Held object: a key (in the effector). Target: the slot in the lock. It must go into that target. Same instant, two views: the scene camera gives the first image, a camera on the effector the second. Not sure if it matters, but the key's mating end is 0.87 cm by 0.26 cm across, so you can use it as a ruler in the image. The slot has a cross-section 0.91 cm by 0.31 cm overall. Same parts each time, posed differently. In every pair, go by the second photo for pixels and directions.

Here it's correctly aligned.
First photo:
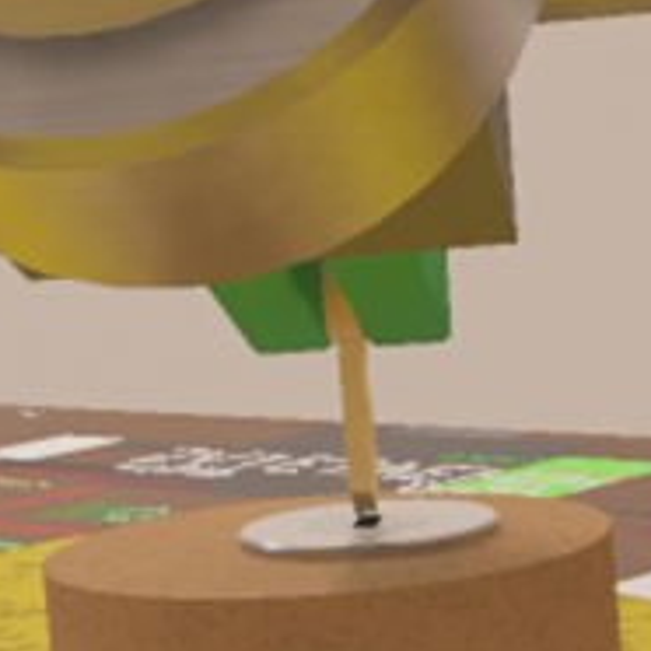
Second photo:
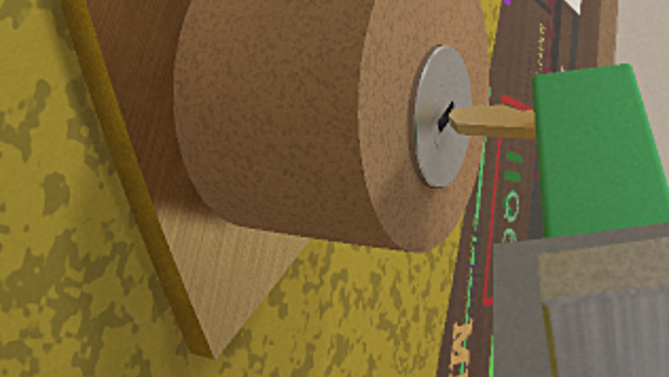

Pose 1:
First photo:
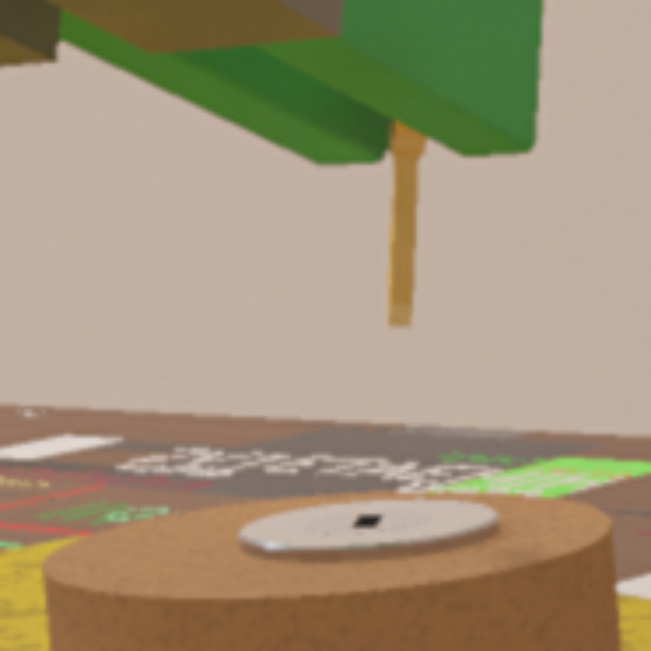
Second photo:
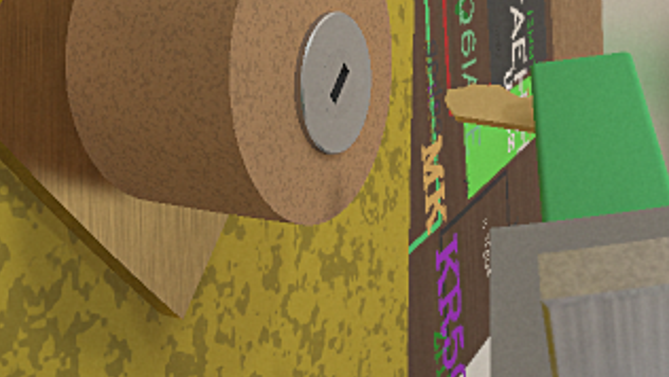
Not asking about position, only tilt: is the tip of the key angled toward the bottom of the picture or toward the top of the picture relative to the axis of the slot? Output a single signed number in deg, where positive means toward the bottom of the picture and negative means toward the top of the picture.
-6
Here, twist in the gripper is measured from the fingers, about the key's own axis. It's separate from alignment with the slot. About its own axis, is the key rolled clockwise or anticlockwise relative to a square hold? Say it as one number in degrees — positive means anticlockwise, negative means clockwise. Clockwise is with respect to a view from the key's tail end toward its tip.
30
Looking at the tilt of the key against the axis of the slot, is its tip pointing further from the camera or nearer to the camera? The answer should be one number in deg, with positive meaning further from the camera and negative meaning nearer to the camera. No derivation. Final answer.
-4
